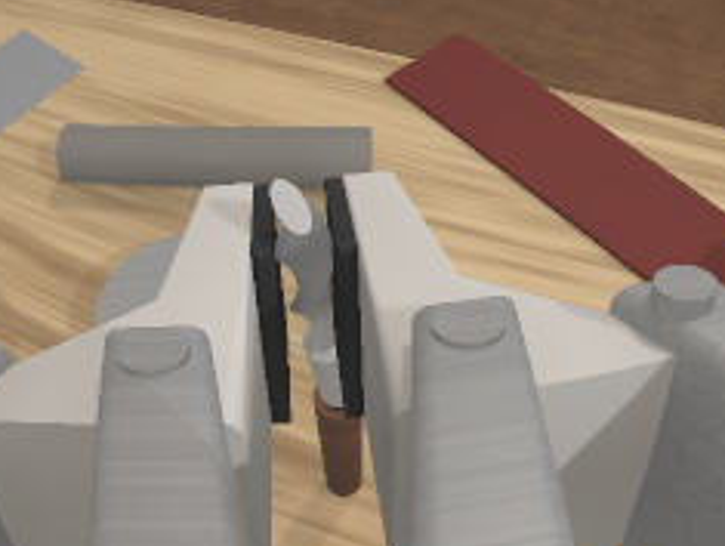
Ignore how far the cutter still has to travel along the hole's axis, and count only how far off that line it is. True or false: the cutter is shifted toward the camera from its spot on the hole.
True
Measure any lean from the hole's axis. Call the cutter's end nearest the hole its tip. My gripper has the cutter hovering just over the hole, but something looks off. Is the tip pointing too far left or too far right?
Too far right.
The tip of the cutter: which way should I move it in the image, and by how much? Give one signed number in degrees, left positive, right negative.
2°
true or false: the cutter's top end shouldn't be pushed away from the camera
false
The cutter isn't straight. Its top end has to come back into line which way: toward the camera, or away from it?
away
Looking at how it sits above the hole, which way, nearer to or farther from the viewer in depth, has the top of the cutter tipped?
Toward the viewer
